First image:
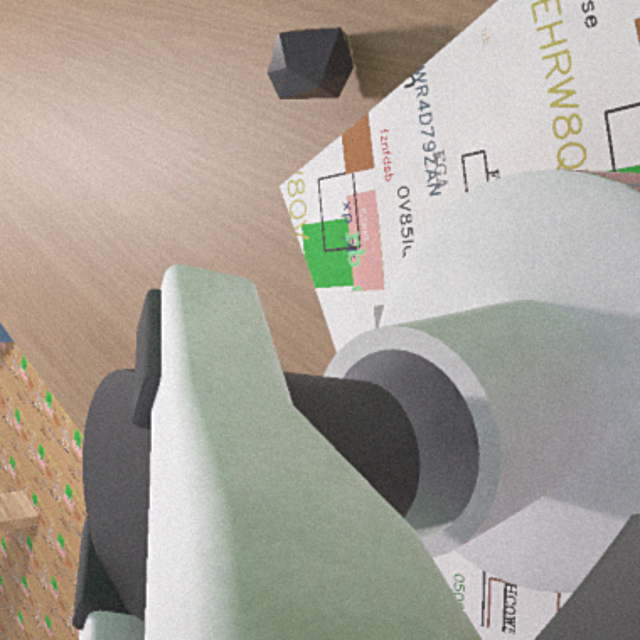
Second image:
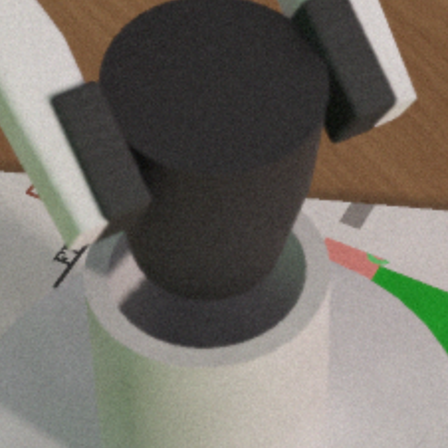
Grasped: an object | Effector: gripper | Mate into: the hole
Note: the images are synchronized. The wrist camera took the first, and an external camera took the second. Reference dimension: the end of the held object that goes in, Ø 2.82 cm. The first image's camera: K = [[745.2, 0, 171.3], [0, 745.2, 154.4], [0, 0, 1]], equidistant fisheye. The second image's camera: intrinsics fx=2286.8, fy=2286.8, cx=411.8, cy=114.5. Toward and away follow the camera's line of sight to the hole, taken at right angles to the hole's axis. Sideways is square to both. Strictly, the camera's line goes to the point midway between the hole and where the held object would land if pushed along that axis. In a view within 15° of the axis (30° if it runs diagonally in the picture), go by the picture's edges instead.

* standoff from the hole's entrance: 7.4 mm
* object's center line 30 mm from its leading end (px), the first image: x=168, y=491
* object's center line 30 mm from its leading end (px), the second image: x=213, y=106
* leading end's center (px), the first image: x=363, y=457
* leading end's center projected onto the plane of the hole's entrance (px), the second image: x=207, y=269
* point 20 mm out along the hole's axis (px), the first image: x=296, y=479
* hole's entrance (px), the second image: x=207, y=269
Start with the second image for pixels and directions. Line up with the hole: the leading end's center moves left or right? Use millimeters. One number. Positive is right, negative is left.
0.0
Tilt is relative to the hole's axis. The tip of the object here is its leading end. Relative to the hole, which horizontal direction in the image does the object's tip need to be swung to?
Right
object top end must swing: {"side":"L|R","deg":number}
{"side":"L","deg":3}
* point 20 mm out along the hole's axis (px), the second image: x=203, y=176
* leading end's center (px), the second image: x=205, y=236
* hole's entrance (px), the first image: x=397, y=445
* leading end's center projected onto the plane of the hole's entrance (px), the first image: x=397, y=445
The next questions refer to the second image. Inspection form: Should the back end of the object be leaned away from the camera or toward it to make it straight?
The back end should be leaned 6° away from the camera.
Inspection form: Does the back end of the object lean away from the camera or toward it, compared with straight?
The back end leans 6° toward the camera.
